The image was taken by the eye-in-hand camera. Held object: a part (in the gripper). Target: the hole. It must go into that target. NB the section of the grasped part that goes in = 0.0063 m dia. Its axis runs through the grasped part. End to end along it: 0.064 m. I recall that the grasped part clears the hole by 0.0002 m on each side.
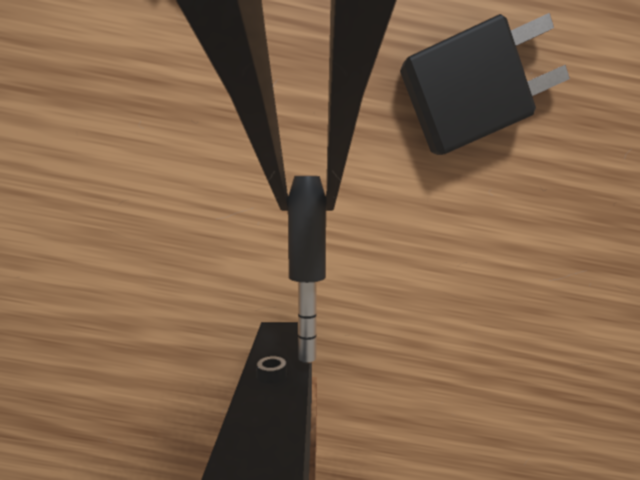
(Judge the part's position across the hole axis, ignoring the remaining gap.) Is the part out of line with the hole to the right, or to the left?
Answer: right
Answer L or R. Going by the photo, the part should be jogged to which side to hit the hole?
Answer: L
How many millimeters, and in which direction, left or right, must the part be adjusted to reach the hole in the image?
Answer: 12.4 mm, left
